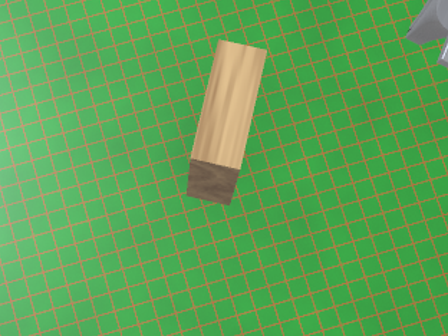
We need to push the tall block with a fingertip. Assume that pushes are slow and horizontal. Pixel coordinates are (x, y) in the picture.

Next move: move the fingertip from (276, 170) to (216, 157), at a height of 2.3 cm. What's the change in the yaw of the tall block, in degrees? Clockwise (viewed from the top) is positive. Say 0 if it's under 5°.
20
